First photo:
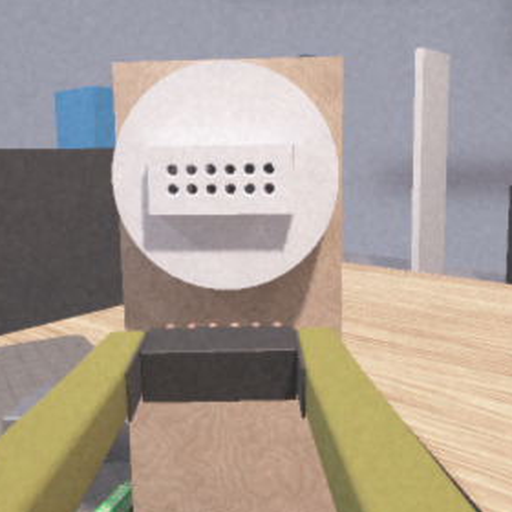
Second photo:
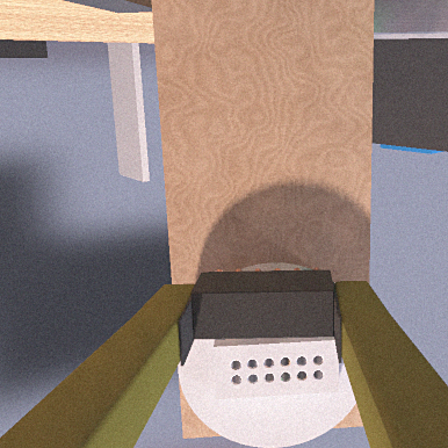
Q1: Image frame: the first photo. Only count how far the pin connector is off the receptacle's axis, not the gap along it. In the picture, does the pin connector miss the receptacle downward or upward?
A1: It misses downward in the picture.

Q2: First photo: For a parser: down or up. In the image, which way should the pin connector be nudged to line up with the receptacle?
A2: up

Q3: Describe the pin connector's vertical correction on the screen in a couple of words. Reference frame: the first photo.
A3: Move it up

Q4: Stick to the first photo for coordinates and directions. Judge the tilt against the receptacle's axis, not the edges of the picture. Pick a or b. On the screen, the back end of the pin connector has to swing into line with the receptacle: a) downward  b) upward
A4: b

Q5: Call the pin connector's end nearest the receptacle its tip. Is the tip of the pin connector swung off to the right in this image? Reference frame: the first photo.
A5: No.

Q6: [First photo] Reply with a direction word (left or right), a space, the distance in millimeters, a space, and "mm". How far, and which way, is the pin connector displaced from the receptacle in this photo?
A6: right 3 mm

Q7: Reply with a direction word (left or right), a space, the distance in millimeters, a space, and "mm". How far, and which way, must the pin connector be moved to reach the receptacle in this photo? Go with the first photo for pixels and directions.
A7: left 3 mm

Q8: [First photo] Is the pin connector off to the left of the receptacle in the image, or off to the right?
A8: It's off to the right.
